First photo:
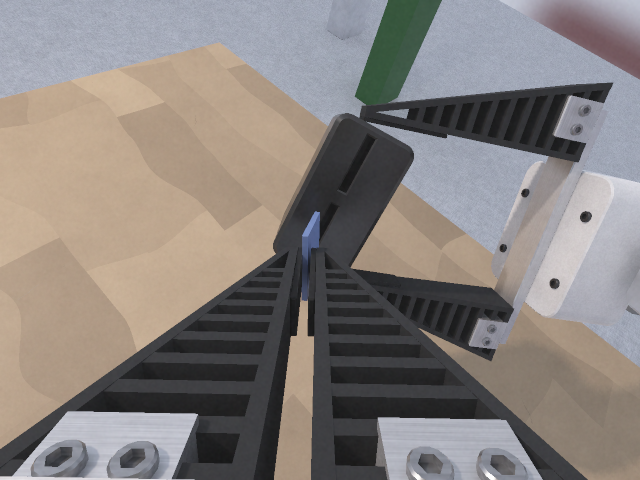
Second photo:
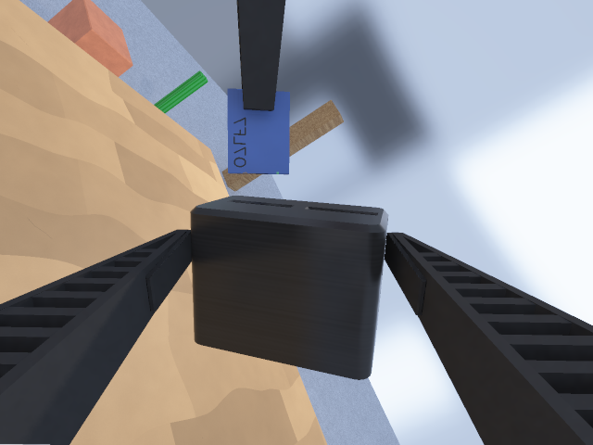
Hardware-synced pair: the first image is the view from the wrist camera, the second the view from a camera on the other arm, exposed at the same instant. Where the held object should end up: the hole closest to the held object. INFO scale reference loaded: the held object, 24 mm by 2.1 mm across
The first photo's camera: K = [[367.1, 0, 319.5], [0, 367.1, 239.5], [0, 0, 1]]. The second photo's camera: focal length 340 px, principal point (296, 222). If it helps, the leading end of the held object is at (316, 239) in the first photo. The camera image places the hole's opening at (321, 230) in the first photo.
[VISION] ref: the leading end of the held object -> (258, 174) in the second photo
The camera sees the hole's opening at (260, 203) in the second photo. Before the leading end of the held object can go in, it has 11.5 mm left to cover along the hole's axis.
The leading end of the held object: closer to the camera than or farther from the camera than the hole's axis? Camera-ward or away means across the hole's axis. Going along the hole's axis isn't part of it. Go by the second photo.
farther

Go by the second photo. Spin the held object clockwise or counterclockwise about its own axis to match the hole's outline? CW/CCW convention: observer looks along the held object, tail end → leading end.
clockwise

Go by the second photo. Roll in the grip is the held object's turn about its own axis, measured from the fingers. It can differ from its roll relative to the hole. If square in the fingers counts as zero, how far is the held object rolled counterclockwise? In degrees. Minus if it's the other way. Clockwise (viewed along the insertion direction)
0

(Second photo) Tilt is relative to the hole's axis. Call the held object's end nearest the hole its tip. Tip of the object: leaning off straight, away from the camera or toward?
Toward

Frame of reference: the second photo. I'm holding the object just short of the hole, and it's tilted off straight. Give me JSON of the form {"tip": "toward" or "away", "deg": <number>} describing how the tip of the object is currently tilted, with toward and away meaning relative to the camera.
{"tip": "toward", "deg": 7}

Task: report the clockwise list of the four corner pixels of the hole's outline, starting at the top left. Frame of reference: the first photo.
(331, 203), (338, 207), (312, 255), (304, 252)

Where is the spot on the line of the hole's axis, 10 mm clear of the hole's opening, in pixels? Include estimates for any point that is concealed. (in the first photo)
(321, 236)

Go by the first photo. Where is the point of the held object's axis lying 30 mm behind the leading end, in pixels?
(305, 267)

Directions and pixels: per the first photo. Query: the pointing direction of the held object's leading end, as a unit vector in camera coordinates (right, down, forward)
[0.12, -0.32, 0.94]

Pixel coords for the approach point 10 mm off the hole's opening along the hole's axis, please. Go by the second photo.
(260, 178)

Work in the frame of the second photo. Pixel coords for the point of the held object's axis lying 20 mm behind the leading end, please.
(258, 122)

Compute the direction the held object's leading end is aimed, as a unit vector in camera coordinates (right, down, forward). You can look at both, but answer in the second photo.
[-0.01, 0.99, 0.11]

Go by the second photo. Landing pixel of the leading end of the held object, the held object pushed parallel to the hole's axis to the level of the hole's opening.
(258, 202)

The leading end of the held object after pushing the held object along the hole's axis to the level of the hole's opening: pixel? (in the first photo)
(316, 231)
